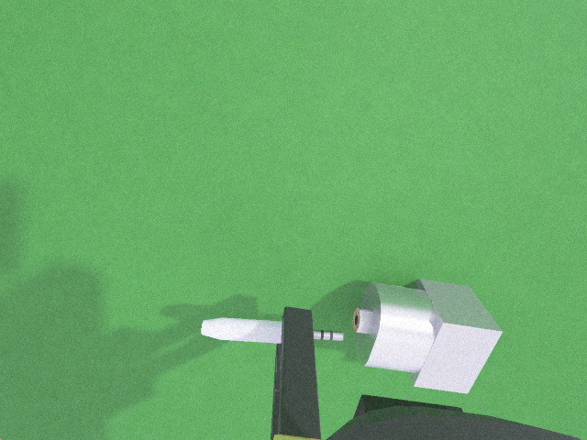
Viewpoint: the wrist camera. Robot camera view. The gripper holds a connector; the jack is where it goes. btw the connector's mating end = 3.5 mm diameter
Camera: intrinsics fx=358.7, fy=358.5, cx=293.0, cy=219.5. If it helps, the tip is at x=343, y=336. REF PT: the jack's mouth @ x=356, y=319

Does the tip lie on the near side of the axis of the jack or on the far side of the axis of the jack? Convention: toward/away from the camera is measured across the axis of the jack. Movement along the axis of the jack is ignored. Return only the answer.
near side

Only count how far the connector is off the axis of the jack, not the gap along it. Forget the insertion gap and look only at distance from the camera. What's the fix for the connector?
Move it away from the camera.

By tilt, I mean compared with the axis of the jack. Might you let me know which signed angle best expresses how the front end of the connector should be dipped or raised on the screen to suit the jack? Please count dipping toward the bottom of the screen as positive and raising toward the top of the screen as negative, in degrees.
+5°

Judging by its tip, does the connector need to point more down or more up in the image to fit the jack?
down

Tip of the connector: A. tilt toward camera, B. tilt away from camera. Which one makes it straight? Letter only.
B

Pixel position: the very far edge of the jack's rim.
x=354, y=319

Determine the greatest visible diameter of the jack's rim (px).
10 px

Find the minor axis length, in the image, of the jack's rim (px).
3 px

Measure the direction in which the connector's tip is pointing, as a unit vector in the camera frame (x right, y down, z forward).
[1.00, 0.07, 0.02]

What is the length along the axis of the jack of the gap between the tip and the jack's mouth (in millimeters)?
6.9 mm

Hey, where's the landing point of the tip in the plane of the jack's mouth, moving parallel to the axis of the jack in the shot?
x=360, y=338

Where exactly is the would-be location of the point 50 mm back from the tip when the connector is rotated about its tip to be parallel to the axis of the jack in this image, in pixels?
x=212, y=317

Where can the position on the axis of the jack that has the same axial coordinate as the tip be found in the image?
x=340, y=317

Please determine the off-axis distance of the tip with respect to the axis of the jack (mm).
10.7 mm
